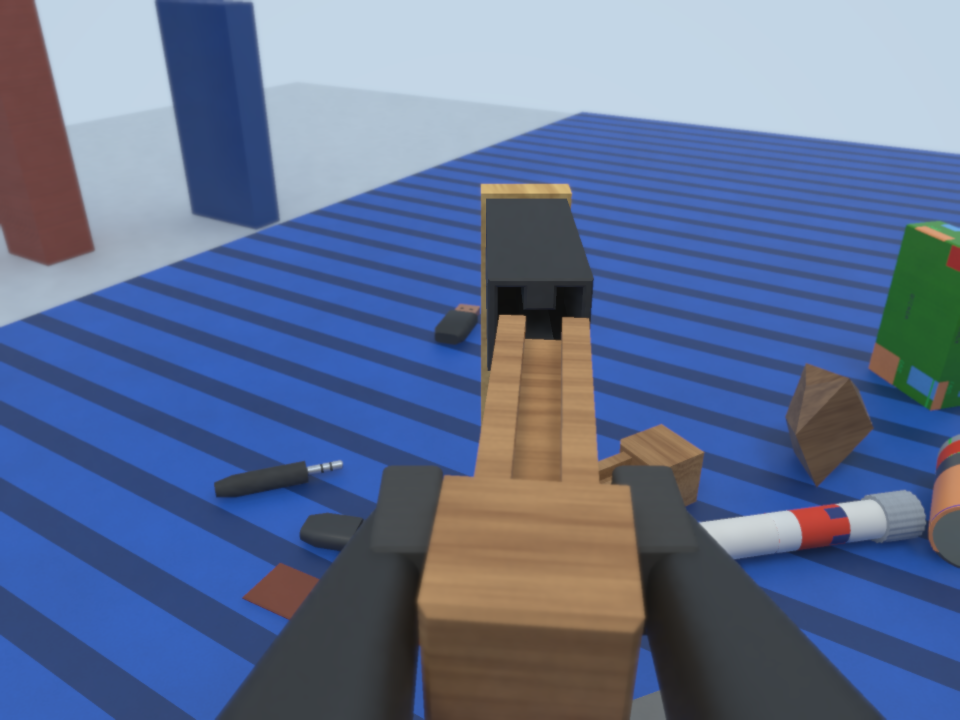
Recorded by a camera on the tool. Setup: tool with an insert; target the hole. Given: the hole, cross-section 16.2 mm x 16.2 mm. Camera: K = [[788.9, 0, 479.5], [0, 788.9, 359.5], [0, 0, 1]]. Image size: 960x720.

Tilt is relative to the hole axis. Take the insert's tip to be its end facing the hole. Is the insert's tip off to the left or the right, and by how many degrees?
The right, 5°
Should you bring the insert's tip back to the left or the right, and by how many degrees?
The left, 5°
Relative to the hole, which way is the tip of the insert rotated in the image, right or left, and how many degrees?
Right, 5 degrees
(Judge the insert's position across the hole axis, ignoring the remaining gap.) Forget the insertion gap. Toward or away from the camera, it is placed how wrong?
Too far away from the camera
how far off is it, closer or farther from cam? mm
farther, 0.8 mm
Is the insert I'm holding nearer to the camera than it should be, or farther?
It's farther than it should be.
